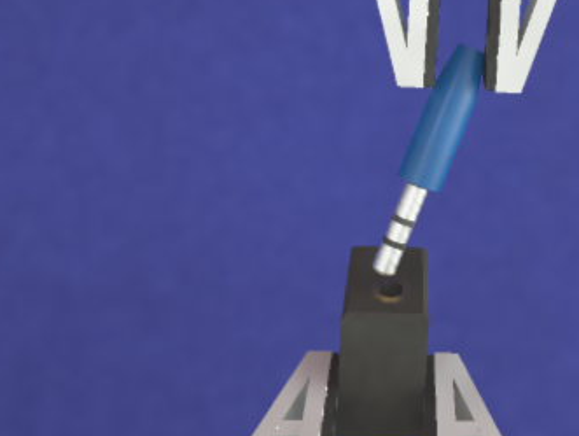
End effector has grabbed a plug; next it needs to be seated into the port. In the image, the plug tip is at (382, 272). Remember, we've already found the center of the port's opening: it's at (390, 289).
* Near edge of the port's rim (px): (390, 297)
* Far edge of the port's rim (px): (391, 282)
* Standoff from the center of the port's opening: 2 mm
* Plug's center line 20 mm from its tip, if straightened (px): (389, 144)
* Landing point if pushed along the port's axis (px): (381, 286)

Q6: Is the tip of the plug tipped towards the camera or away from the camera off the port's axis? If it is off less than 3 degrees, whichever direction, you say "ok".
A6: Towards

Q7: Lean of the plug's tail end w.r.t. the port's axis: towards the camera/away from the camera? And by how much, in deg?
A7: Away, 16 degrees

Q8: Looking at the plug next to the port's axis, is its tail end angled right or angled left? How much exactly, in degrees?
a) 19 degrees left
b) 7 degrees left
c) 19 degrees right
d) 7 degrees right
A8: c

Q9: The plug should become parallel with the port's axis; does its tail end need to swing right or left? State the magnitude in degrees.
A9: Left, 19 degrees

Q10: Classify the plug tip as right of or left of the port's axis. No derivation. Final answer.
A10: Left

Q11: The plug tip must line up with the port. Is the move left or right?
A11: Right

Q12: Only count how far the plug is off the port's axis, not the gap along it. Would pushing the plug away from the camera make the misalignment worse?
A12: Yes

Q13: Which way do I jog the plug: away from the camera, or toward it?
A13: toward
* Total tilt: 25 degrees
